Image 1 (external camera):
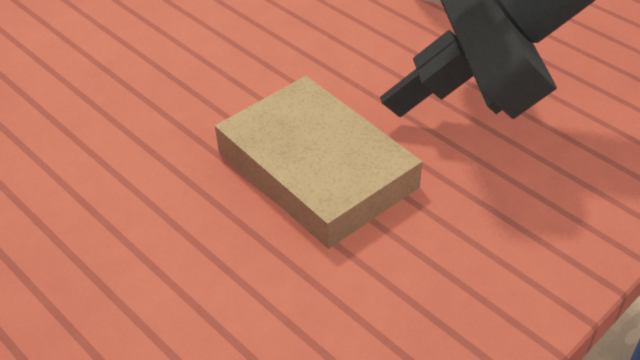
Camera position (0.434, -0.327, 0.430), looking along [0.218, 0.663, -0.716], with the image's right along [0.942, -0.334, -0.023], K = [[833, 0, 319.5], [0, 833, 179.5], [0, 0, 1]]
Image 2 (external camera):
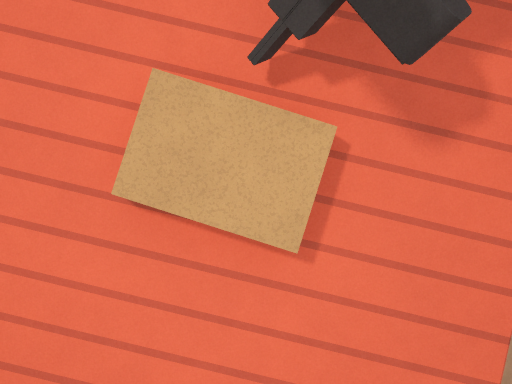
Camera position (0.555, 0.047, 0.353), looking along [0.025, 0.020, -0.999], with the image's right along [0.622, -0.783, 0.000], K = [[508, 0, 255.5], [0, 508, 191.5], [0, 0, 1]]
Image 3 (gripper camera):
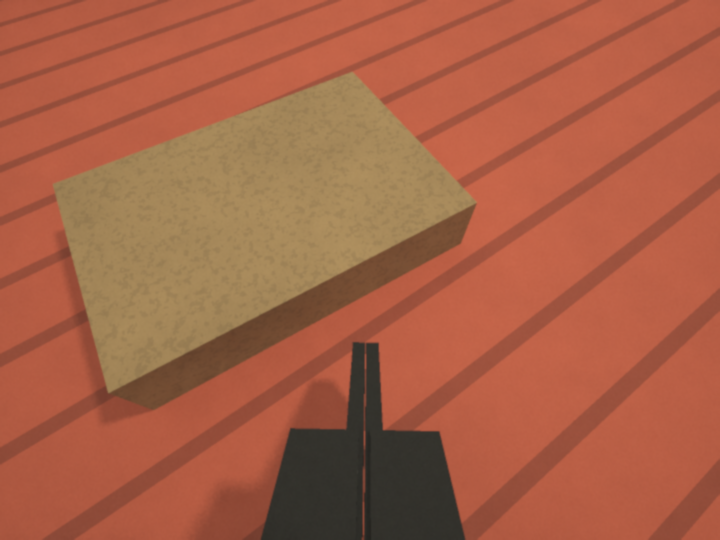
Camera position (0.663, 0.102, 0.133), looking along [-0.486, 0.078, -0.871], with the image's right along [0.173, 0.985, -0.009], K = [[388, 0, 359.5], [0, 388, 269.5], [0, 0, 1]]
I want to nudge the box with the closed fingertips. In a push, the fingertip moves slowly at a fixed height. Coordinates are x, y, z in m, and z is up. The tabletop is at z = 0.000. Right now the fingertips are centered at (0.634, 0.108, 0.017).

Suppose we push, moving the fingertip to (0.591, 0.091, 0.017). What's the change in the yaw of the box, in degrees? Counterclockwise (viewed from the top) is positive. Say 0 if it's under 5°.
0

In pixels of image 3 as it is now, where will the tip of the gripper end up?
(293, 260)

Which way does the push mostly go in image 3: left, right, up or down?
up

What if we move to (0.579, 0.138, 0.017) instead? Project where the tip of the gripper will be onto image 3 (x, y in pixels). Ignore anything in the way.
(418, 213)

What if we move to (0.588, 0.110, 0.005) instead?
(347, 263)

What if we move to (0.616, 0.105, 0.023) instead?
(343, 313)

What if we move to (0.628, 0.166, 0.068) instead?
(645, 227)
